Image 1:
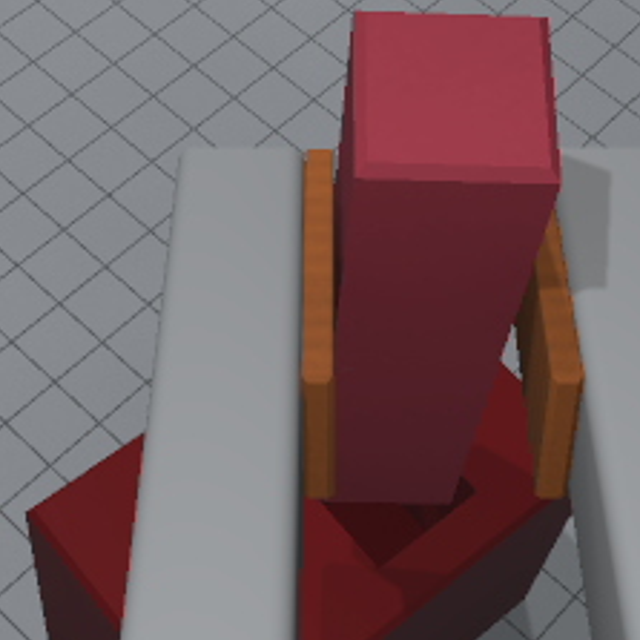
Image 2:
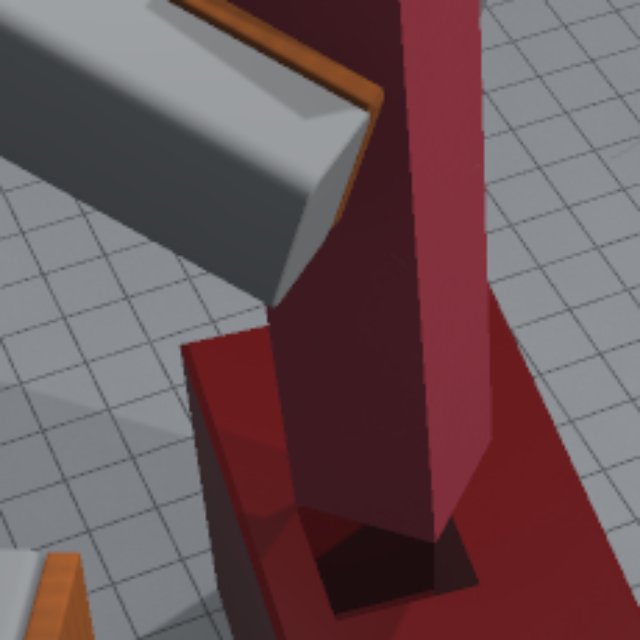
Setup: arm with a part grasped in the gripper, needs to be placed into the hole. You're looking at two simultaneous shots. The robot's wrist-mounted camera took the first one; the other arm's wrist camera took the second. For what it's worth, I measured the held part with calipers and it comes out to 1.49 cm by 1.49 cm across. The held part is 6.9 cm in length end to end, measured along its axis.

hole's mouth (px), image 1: [385, 481]
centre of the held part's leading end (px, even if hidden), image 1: [380, 441]
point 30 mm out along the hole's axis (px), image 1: [420, 357]
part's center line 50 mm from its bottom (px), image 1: [428, 218]
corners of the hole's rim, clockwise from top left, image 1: [292, 470], [390, 398], [477, 491], [378, 568]
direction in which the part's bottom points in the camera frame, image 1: [-0.05, 0.48, 0.87]
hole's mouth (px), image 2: [386, 545]
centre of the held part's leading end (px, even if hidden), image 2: [395, 476]
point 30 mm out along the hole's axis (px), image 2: [381, 343]
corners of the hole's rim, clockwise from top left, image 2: [295, 507], [434, 473], [480, 584], [335, 621]
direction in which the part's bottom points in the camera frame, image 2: [0.03, 0.60, 0.80]
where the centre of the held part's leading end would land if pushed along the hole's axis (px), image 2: [396, 535]
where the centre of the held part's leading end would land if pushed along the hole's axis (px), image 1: [371, 477]
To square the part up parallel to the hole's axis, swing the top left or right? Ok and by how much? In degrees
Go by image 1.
right, 1 deg
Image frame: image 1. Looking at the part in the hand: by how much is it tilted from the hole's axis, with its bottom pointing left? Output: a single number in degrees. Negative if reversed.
-1
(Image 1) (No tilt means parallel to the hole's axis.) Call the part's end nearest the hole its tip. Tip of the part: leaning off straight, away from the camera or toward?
Away
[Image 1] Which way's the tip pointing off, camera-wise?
Away from the camera.
